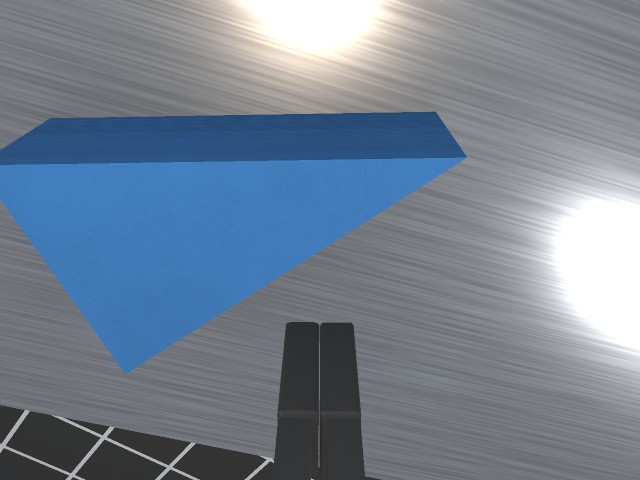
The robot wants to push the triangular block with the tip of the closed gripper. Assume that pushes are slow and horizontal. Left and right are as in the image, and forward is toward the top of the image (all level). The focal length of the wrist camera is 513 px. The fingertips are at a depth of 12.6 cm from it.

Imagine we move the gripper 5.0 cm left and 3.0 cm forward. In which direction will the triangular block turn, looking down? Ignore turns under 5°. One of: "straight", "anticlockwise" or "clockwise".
clockwise

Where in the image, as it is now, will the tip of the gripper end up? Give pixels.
(90, 248)

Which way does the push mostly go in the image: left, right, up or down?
left
